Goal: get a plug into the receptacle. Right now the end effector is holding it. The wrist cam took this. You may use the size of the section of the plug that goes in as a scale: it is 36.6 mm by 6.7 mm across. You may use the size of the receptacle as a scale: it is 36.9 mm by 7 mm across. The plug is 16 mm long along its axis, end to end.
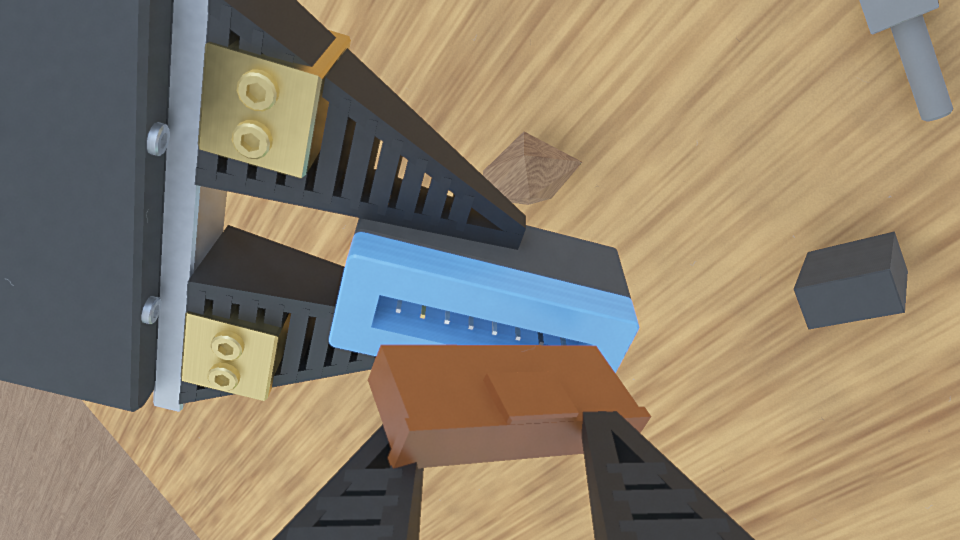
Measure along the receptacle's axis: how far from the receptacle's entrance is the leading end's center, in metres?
0.0128 m
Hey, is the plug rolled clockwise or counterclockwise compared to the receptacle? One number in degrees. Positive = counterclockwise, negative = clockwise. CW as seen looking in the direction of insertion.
-4
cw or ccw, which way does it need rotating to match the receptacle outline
ccw
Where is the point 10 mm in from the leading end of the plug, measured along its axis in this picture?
(515, 410)
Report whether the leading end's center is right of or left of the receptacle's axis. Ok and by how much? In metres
0.0010 m right
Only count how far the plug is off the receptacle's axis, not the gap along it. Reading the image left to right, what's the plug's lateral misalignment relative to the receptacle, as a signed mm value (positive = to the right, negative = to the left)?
+1.0 mm
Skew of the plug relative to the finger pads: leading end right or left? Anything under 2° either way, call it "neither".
left
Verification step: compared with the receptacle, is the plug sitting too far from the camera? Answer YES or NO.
NO
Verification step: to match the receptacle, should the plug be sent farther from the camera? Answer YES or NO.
YES
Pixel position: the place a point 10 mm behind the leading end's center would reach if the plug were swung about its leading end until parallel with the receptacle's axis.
(489, 408)
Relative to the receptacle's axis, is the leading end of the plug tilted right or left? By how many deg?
21° left
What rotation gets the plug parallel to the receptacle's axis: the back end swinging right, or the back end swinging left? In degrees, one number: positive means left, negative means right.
21
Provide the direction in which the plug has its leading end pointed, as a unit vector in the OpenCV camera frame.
[-0.36, -0.61, 0.71]
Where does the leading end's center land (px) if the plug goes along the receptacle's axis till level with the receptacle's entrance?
(488, 308)
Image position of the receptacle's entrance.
(482, 336)
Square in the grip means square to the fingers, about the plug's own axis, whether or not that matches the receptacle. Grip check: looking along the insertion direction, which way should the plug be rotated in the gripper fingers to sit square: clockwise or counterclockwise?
Counterclockwise
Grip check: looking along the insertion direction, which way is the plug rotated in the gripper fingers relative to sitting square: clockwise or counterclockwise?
Clockwise
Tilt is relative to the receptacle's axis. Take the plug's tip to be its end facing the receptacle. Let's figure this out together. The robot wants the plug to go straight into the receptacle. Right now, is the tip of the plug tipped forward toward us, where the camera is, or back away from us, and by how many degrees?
Forward toward us, 7 degrees.
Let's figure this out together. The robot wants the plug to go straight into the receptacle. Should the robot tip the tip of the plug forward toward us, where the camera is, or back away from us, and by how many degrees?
Back away from us, 7 degrees.
